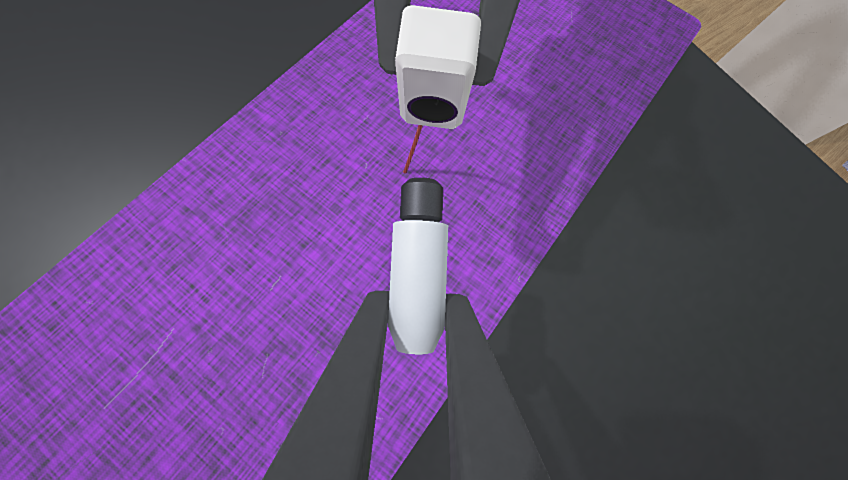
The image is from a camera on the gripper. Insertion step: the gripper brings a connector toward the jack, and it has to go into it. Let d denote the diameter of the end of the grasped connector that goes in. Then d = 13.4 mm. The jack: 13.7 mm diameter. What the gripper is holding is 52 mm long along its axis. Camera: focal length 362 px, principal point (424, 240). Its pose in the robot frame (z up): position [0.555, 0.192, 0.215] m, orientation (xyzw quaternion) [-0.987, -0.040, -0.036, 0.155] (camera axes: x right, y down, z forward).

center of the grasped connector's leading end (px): (422, 181)
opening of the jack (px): (432, 110)
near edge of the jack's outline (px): (434, 98)
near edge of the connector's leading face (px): (423, 177)
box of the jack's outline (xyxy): [410, 98, 454, 121]
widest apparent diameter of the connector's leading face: 29 px
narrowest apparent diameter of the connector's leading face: 8 px
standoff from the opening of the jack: 21.8 mm
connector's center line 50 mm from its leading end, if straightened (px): (401, 342)
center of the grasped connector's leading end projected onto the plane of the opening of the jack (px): (431, 117)
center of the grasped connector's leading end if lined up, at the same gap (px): (423, 176)
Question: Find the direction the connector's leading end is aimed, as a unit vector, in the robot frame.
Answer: [-0.04, 0.98, 0.20]
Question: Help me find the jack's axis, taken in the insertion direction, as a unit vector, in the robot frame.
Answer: [0.05, 0.99, 0.16]
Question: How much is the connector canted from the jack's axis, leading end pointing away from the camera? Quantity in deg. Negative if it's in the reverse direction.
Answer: -3
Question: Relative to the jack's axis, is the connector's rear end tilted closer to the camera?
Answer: no
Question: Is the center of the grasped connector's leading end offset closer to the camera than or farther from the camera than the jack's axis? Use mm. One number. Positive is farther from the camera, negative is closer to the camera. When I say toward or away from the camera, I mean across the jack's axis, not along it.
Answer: 4.9
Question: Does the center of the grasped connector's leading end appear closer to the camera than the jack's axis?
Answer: no
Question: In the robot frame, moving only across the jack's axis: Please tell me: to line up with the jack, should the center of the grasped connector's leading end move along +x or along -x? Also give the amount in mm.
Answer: -x, 0.1 mm
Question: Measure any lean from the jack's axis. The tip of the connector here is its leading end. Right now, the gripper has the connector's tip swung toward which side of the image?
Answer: Left
